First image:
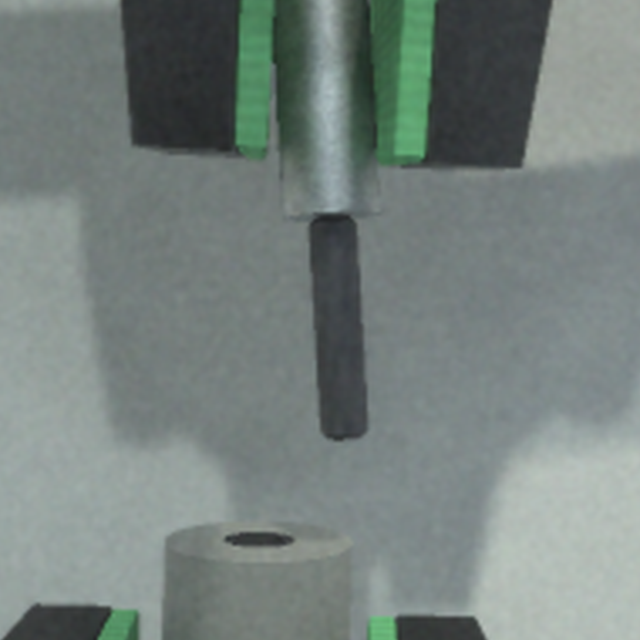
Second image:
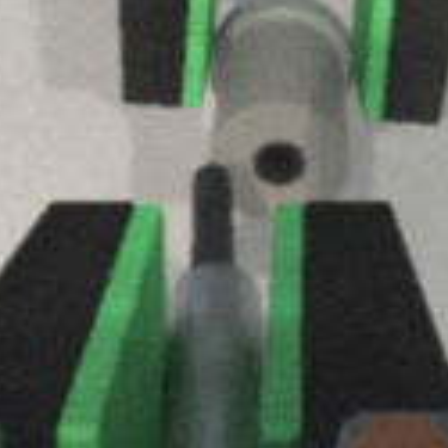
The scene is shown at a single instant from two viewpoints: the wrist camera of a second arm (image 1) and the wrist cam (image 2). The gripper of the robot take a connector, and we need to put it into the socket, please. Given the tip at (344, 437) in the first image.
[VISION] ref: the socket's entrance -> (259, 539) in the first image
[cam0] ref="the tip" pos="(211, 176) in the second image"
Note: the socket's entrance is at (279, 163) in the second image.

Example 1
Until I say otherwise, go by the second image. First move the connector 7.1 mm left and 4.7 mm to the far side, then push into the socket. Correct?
No. That move goes the wrong way. Tilt the connector's rear end 5° left, pivoting on its tip. Move the connector 7.1 mm right and 4.7 mm to the far side. Then push it straight in.
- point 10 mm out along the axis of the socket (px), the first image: (262, 423)
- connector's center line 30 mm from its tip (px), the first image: (323, 68)
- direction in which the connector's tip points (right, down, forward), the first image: [0.06, 1.00, 0.01]
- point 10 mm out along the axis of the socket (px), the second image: (277, 222)
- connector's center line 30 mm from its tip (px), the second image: (215, 418)
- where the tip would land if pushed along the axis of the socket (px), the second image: (218, 124)
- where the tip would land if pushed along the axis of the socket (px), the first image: (341, 555)
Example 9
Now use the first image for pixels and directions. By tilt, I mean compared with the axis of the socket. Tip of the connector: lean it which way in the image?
Left
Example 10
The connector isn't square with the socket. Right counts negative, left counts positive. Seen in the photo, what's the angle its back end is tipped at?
5°
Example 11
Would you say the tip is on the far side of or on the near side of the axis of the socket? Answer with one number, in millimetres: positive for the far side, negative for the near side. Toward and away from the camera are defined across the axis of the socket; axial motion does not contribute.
-5.0
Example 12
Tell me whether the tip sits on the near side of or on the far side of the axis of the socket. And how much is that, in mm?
near side, 5.0 mm
